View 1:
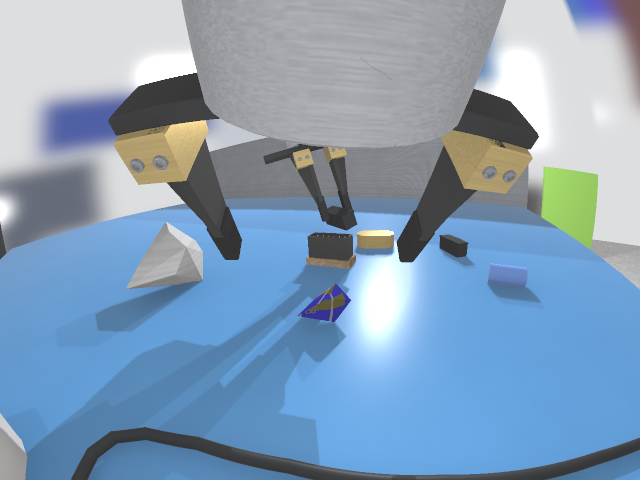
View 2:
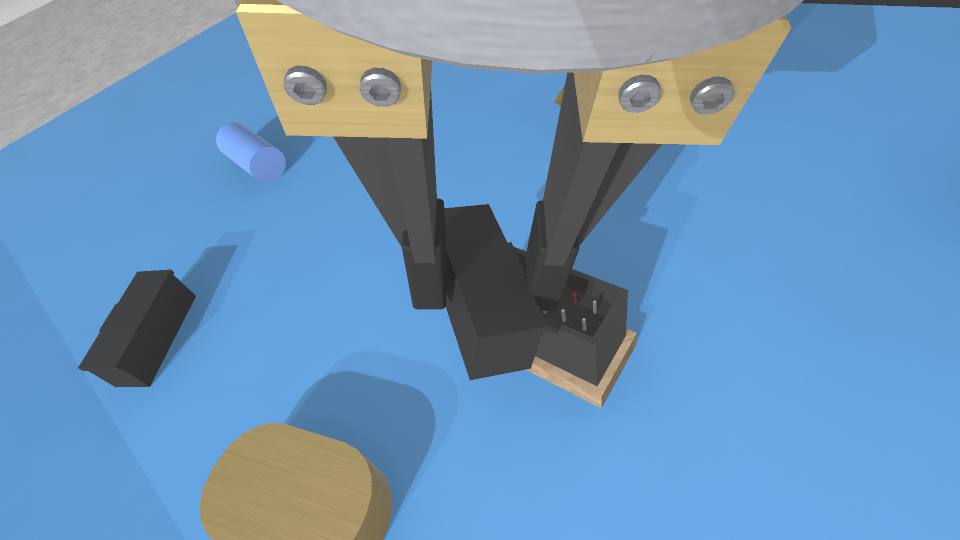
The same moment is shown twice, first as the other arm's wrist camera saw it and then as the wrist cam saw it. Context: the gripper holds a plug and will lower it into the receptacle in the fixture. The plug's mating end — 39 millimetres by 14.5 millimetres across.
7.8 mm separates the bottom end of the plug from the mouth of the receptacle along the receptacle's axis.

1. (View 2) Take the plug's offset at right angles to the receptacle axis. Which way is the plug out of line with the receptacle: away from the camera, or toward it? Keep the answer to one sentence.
It is out of line toward the camera.
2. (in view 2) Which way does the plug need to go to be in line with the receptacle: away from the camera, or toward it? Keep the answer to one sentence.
It needs to go away from the camera.
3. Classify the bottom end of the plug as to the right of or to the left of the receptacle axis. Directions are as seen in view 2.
Left
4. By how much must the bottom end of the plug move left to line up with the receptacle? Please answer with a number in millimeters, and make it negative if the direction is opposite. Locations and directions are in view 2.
-17.1
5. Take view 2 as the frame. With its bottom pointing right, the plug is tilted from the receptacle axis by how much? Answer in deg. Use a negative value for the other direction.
-19
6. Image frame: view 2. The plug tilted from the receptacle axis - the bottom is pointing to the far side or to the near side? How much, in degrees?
Near side, 3 deg
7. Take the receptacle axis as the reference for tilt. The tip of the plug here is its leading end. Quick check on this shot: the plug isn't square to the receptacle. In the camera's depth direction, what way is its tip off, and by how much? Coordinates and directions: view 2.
Toward the camera, 3°
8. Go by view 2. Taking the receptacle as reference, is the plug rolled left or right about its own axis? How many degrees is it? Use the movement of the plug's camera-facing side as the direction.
Left, 39 deg
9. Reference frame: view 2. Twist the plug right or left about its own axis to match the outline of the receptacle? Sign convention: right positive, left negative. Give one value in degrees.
39
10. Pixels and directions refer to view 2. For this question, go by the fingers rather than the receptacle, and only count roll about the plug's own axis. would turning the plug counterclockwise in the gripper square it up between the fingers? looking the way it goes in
no
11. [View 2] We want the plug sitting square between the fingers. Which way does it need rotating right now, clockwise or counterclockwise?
It needs rotating clockwise, by 16°.
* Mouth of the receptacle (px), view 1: (330, 235)
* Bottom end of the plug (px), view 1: (341, 224)
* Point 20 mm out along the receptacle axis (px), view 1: (329, 215)
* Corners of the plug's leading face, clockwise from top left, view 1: (326, 224), (337, 218), (357, 224), (346, 230)
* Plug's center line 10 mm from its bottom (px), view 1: (338, 216)
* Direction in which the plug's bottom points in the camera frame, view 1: [0.33, 0.85, 0.40]
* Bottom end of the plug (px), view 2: (475, 309)
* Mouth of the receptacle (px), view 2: (538, 286)
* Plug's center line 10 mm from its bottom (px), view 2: (480, 282)
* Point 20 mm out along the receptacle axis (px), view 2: (529, 237)
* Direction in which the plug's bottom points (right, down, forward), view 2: [-0.12, 0.70, 0.70]
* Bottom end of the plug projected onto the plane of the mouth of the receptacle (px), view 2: (481, 326)
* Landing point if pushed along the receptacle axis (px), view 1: (341, 231)
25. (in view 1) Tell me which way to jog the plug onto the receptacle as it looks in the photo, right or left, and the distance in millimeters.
Left, 12.3 millimeters
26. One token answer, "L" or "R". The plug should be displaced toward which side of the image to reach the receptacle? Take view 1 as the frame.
L
